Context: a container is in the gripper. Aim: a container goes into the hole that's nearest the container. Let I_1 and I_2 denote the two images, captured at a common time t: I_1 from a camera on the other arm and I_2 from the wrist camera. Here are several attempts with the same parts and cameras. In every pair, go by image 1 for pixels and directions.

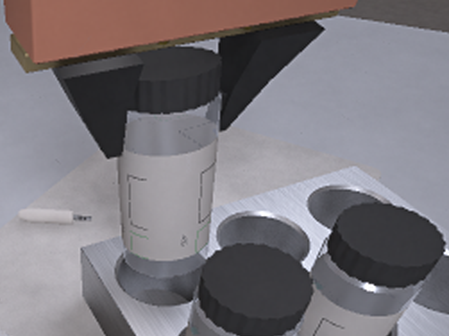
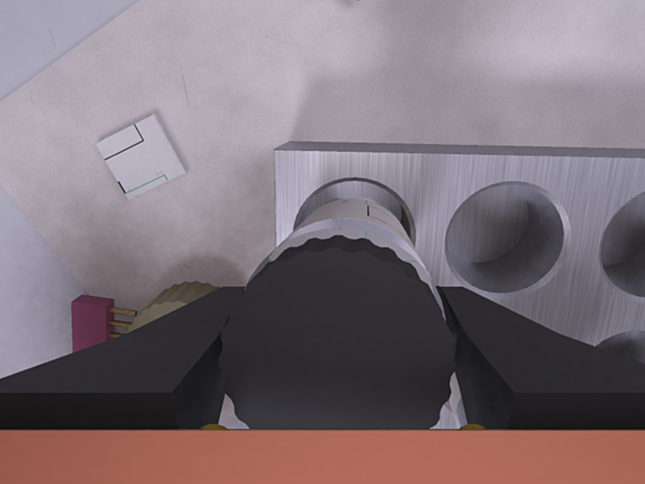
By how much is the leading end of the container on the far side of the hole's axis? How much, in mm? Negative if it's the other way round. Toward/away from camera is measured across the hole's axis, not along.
-1.1
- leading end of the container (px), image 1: (165, 254)

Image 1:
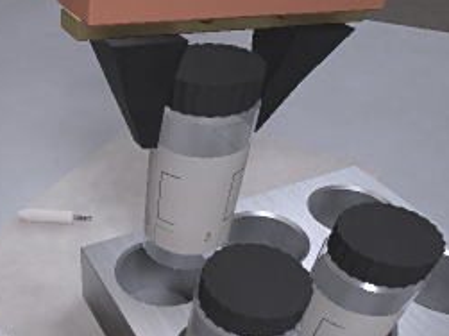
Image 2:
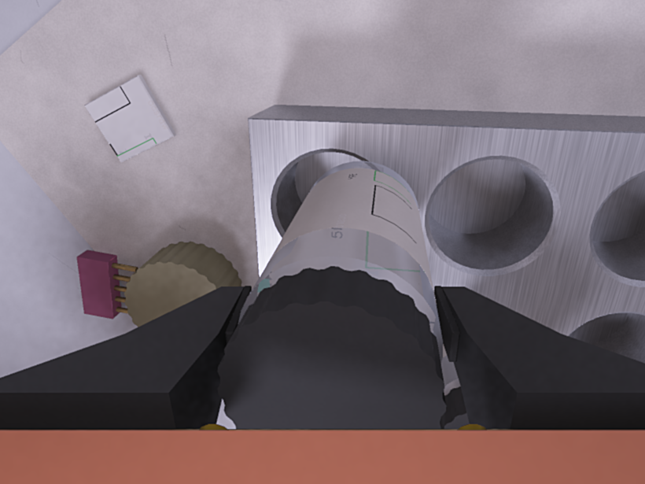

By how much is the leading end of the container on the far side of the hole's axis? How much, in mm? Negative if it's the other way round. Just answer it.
+10.5
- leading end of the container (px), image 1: (183, 244)
